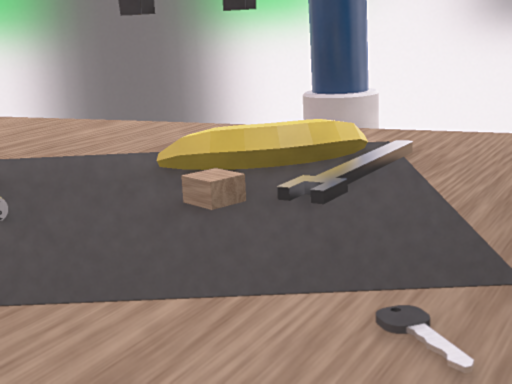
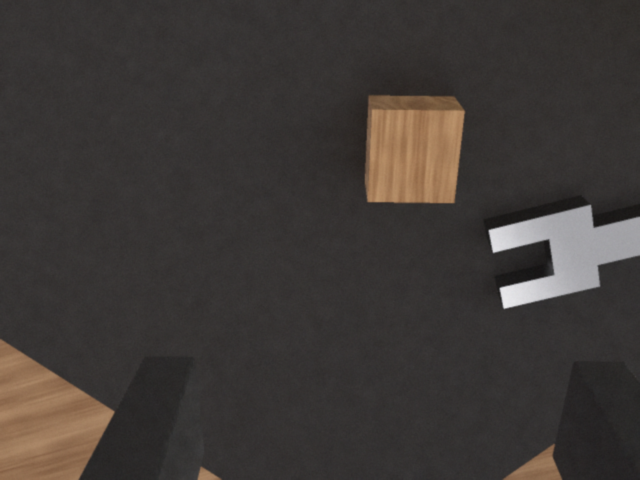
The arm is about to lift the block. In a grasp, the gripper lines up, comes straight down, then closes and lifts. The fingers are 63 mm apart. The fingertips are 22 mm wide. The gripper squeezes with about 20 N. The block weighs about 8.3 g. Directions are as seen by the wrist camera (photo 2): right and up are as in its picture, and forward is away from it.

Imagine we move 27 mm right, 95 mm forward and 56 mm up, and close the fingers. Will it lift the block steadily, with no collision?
Yes.
